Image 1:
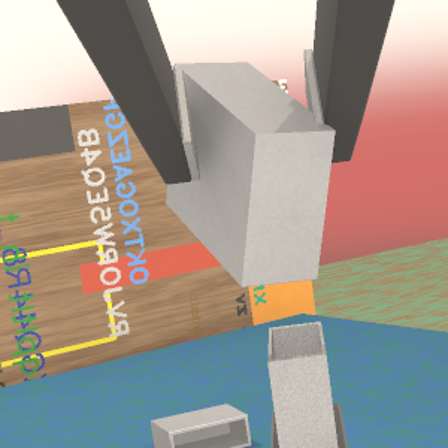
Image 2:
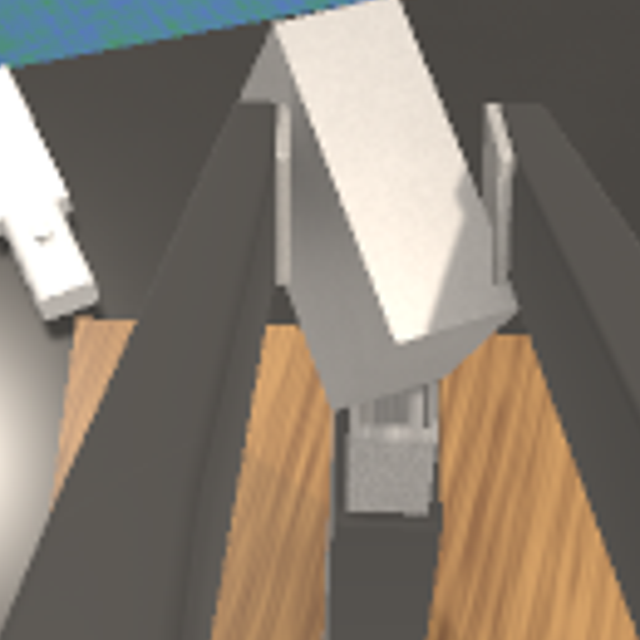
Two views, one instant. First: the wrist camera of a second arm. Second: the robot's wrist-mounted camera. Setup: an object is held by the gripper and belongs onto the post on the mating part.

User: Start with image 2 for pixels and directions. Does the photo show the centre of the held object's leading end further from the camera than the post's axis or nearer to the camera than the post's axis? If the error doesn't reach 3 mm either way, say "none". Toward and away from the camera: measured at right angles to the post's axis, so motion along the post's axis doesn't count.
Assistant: nearer

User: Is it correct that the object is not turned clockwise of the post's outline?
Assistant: Yes

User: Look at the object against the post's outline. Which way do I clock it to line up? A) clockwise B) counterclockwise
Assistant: A

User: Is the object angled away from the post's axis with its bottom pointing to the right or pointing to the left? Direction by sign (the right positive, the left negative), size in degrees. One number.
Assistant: -13

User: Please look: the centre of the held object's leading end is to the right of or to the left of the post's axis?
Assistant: left

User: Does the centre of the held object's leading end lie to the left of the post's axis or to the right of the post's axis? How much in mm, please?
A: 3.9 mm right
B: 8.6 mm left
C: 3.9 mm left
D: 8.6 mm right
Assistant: B

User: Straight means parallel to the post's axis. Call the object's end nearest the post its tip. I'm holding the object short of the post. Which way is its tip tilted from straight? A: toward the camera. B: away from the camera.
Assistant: B

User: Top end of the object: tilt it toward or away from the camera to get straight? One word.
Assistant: away

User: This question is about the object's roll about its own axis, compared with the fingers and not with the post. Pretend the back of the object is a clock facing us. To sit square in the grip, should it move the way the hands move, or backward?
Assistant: It should move the way the hands move, 21°.

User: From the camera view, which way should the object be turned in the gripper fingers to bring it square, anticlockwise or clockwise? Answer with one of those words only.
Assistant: clockwise
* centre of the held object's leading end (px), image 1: (238, 240)
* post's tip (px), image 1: (295, 340)
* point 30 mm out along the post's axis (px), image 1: (277, 194)
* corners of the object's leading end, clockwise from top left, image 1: (165, 204), (235, 199), (316, 280), (241, 288)
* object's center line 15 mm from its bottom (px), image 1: (244, 170)
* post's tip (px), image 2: (394, 330)
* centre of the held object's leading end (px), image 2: (334, 250)
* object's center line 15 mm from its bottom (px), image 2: (363, 209)
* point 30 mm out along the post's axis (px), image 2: (406, 191)
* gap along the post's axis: 22.2 mm
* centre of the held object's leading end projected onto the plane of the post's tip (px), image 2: (330, 349)
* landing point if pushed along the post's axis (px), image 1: (253, 349)
